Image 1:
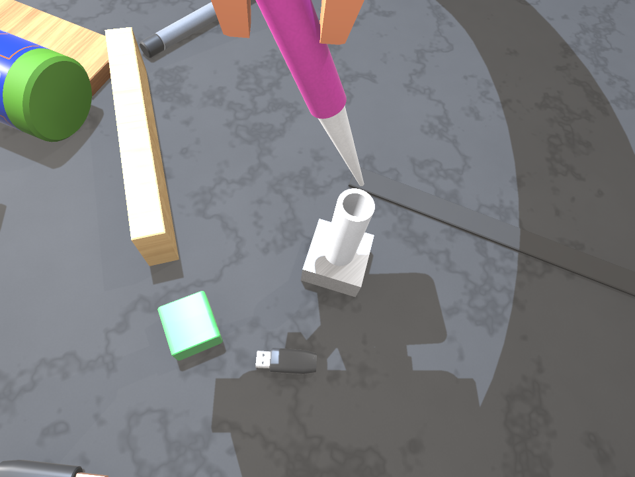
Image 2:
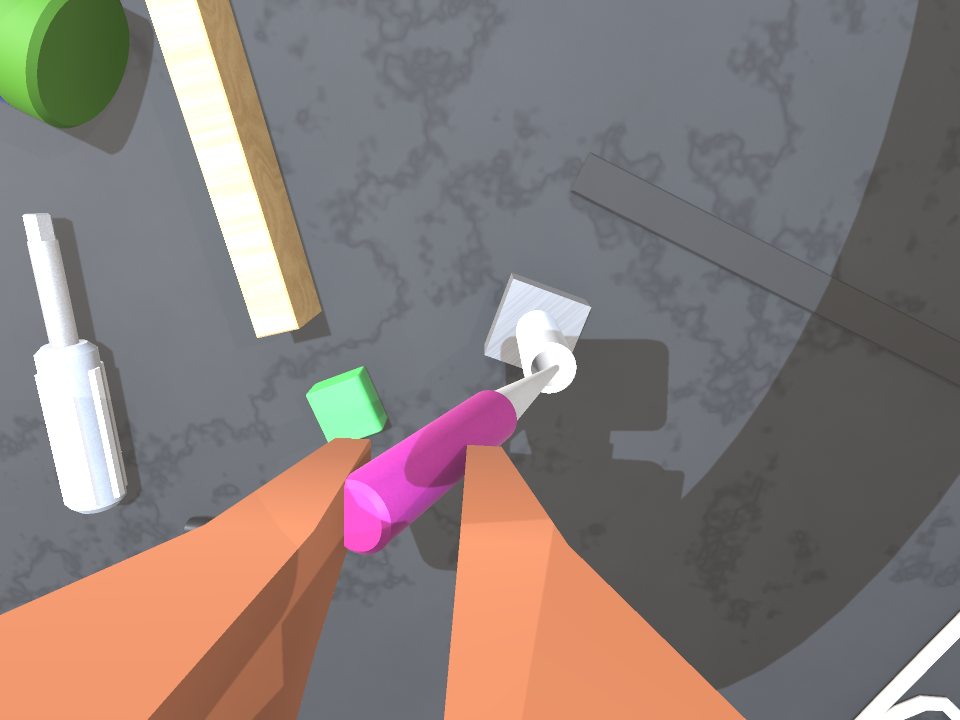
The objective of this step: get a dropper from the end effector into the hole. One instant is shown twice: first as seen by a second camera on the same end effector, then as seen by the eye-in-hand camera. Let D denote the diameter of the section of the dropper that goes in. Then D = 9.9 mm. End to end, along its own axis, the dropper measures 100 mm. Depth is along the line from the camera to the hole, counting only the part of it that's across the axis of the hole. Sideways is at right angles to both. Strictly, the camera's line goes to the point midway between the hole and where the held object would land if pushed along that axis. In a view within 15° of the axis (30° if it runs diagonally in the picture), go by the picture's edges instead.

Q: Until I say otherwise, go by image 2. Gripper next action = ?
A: Tilt the dropper's rear end 21.5° right and 10.7° to the far side, pivoting on its tip. Move the dropper 1.9 mm left and 2.8 mm to the far side. Then push it straight in.

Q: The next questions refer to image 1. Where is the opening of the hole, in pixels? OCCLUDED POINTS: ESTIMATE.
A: [356, 204]

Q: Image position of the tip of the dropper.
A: [361, 184]

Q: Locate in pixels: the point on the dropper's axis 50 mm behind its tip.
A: [325, 97]

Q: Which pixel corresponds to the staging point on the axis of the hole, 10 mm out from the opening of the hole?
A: [360, 192]

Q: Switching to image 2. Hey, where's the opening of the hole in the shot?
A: [549, 368]

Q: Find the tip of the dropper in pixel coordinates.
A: [556, 367]

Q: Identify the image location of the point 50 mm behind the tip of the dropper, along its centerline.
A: [486, 419]

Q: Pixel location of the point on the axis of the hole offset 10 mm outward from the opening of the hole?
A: [553, 377]

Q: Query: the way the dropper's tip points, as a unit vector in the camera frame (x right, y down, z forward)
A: [0.41, -0.22, 0.88]

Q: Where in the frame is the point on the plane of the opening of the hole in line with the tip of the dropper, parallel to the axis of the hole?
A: [552, 357]

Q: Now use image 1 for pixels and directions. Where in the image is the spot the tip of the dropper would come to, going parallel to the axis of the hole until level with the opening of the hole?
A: [356, 198]
